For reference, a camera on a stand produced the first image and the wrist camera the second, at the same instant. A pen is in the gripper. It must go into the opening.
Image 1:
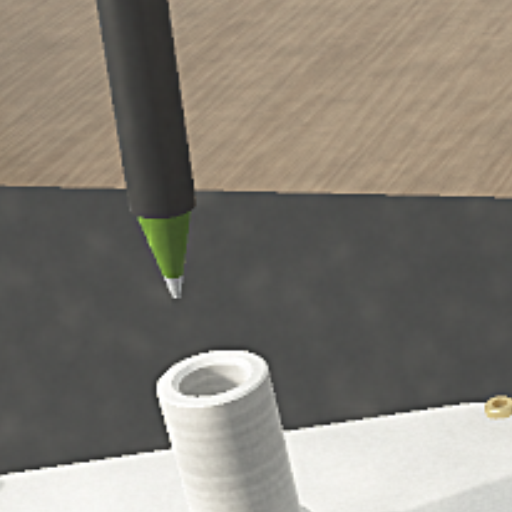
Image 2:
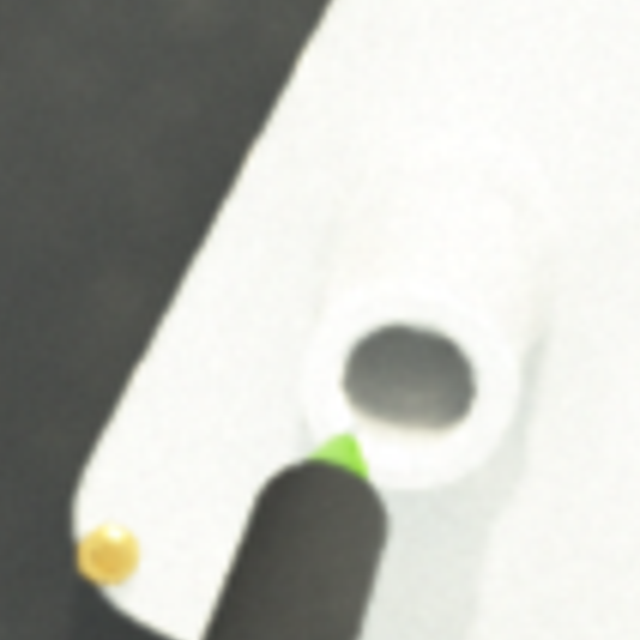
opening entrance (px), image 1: (212, 376)
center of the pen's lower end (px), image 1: (176, 297)
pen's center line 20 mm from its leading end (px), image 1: (157, 167)
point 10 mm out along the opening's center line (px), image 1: (197, 317)
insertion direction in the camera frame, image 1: [0.08, 0.83, 0.55]
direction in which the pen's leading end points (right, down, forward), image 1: [-0.01, 0.85, 0.53]
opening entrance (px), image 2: (406, 391)
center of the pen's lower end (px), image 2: (351, 427)
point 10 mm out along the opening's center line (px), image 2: (393, 439)
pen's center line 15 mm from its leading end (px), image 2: (318, 527)
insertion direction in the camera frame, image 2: [0.02, -0.28, 0.96]
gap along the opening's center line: 15.4 mm
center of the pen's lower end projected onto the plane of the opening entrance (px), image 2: (373, 354)
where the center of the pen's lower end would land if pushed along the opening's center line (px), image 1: (200, 389)
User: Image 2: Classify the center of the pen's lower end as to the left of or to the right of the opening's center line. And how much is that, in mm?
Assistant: 3.1 mm left
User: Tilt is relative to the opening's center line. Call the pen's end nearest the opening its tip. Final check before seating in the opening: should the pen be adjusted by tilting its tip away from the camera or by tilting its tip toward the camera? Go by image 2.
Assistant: It should be adjusted by tilting its tip 5° away from the camera.
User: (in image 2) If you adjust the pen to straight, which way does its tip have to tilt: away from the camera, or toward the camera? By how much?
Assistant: Away from the camera, 5 degrees
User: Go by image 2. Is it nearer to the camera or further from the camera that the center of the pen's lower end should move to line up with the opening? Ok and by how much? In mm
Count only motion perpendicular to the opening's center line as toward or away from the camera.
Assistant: 2.2 mm further
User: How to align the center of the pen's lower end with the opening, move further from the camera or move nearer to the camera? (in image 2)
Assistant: further
